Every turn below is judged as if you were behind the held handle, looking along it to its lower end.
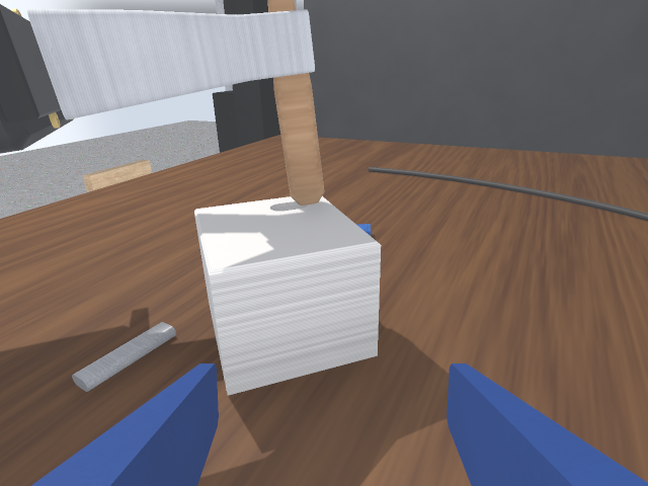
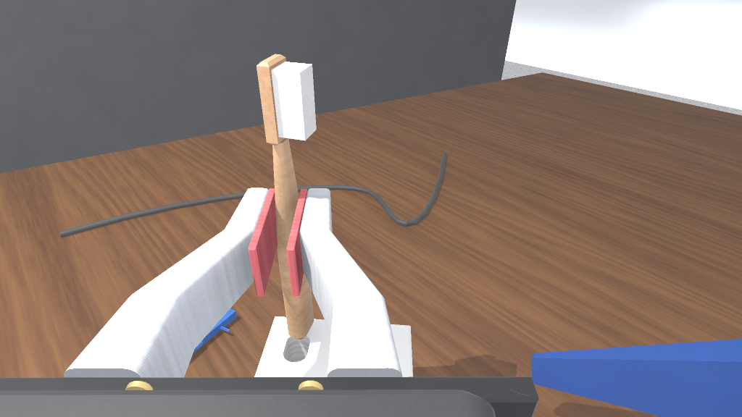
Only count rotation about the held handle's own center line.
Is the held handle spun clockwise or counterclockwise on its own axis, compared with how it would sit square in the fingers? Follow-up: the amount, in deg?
Clockwise, 16.9°

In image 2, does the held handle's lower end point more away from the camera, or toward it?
Away
